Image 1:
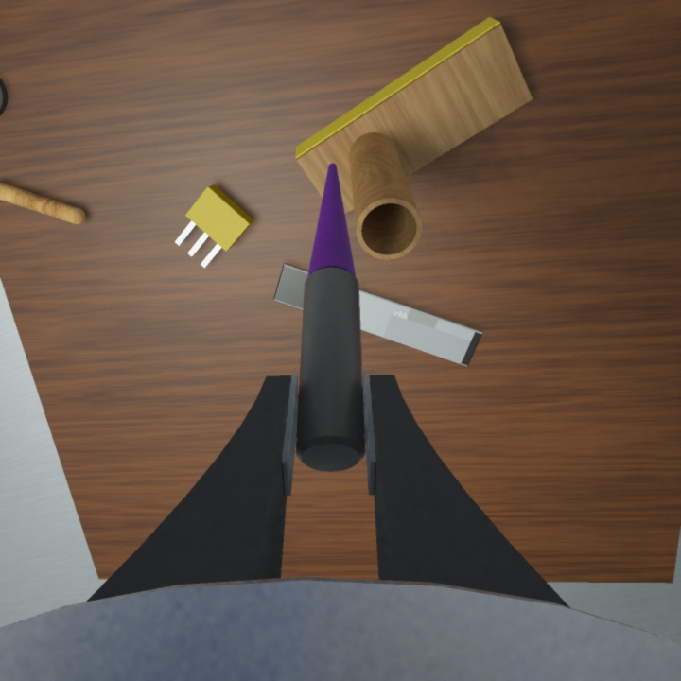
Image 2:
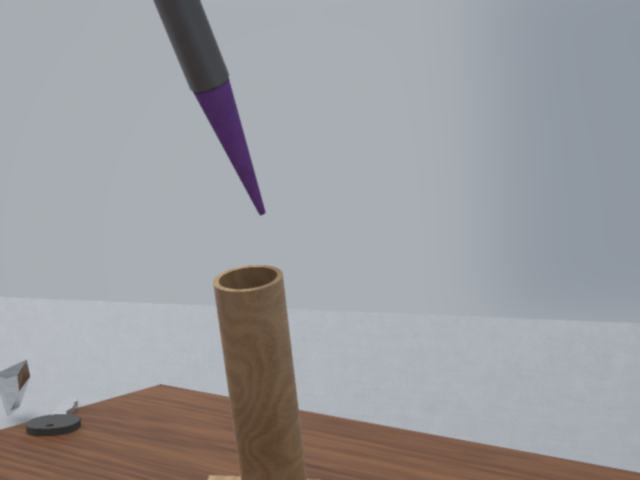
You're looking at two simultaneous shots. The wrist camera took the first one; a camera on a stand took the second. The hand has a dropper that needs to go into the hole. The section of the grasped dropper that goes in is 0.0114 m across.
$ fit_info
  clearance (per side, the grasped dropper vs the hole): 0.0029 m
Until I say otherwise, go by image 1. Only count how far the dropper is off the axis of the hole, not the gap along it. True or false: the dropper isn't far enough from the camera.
True
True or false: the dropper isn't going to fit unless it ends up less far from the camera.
False
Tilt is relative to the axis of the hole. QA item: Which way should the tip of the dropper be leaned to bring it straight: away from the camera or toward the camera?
The tip should be leaned 16° away from the camera.
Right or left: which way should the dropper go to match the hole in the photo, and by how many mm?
Right, 13.8 mm
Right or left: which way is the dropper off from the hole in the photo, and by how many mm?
Left, 13.8 mm
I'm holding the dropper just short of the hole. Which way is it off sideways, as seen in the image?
Left.
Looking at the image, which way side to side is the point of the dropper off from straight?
Right
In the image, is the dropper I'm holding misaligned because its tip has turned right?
Yes
